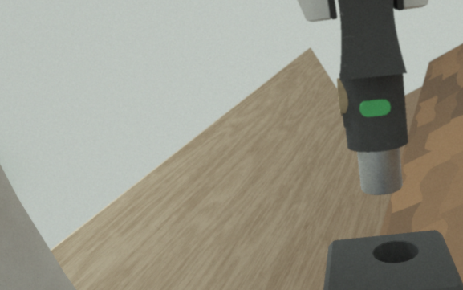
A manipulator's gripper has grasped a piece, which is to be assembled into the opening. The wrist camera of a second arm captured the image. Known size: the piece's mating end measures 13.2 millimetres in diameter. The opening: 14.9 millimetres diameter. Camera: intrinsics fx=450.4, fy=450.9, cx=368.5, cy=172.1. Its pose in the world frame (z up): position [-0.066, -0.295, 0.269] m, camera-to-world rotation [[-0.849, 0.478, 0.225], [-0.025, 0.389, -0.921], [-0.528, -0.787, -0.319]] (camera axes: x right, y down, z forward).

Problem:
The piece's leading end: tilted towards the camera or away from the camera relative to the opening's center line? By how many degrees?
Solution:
0°
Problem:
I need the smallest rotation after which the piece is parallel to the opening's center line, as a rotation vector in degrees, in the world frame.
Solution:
[0, 0, 0]
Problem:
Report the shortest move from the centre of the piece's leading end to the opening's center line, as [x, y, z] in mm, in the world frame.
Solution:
[-2.3, 0.1, -1.1]
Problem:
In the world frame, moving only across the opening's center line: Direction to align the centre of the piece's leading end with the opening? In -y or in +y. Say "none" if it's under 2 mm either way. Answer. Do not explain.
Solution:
none
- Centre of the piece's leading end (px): (382, 187)
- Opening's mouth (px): (395, 251)
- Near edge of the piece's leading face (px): (382, 194)
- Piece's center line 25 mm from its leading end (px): (374, 109)
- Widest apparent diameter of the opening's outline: 45 px
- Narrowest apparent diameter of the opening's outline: 21 px
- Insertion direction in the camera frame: [0.10, 0.95, 0.31]
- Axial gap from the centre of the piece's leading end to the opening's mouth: 23 mm
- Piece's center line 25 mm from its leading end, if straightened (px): (374, 109)
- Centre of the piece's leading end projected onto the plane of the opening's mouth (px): (388, 251)
